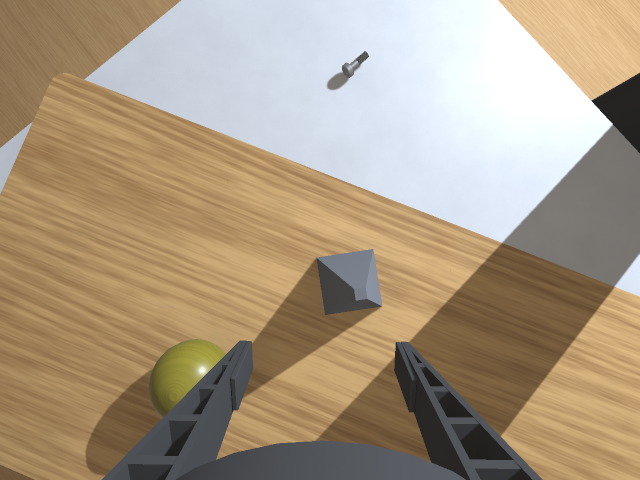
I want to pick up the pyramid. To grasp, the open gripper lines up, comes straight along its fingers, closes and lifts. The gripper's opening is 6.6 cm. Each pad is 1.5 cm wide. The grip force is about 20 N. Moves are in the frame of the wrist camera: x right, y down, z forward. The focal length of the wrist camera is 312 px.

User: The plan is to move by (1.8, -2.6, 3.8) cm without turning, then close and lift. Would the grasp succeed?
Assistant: Yes

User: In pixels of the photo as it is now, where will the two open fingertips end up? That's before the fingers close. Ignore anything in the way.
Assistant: (296, 286) and (409, 287)

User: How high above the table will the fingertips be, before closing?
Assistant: 7.7 cm
